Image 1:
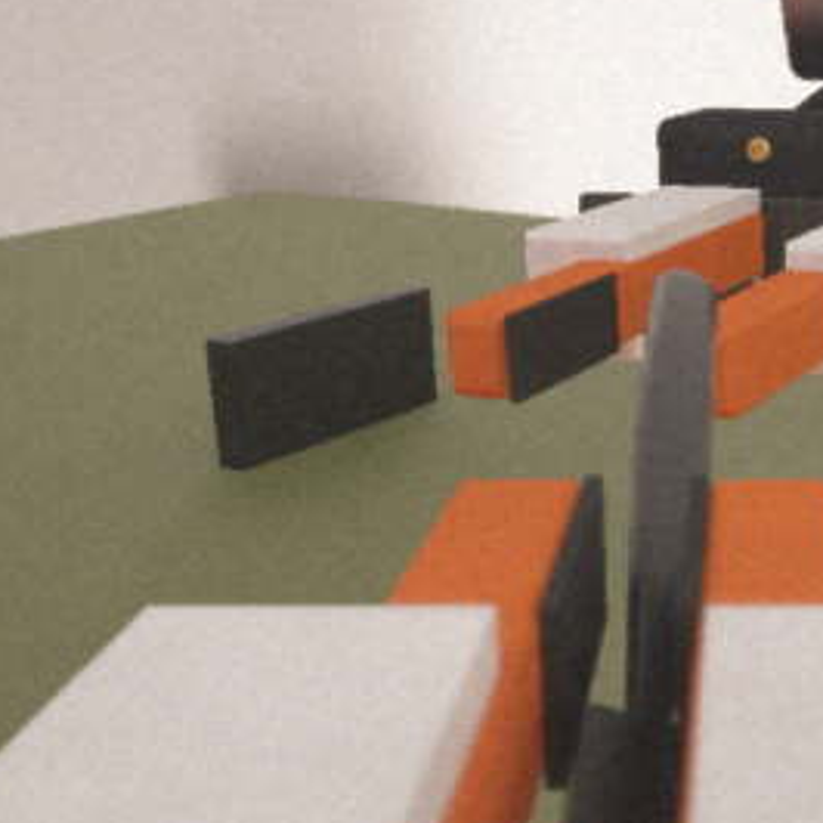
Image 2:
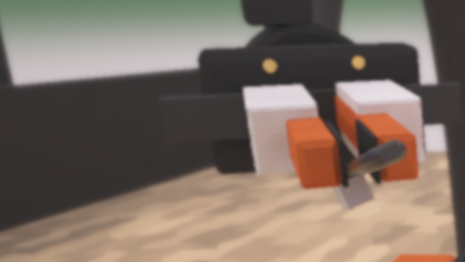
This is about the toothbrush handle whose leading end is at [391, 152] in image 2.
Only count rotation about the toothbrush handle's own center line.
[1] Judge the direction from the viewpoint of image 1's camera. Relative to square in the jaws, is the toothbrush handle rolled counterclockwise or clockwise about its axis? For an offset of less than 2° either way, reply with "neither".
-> clockwise
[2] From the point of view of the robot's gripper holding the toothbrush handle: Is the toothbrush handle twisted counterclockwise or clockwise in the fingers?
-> clockwise
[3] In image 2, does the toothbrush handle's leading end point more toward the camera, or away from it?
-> toward
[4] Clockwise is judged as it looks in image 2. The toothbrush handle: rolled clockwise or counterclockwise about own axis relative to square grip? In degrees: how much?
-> 18° counterclockwise
